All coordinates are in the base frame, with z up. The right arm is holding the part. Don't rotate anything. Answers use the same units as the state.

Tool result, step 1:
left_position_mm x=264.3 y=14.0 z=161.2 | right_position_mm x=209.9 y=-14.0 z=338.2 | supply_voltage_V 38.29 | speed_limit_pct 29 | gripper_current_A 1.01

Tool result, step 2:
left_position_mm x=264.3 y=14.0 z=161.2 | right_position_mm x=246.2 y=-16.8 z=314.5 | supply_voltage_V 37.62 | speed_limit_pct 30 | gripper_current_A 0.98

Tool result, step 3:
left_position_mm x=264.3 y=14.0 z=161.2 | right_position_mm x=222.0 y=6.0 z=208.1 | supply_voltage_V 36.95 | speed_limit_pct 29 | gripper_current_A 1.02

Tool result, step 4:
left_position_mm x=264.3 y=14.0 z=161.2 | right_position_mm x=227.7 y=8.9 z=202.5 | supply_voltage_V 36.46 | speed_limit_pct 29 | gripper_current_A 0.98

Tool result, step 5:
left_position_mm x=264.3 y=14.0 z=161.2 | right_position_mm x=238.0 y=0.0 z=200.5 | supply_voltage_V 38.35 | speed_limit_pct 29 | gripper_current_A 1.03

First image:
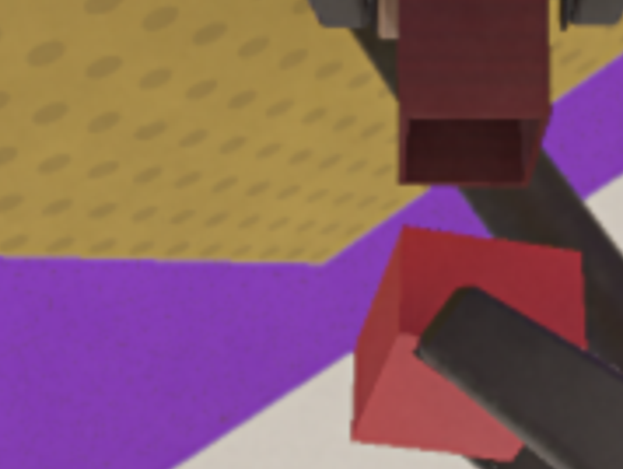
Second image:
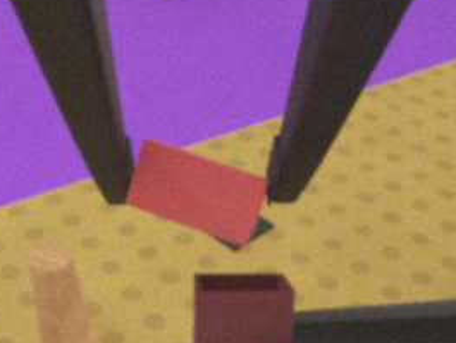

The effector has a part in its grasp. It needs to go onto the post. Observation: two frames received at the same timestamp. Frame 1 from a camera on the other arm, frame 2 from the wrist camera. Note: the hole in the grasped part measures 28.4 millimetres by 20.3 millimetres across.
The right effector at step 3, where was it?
x=222.0 y=6.0 z=208.1
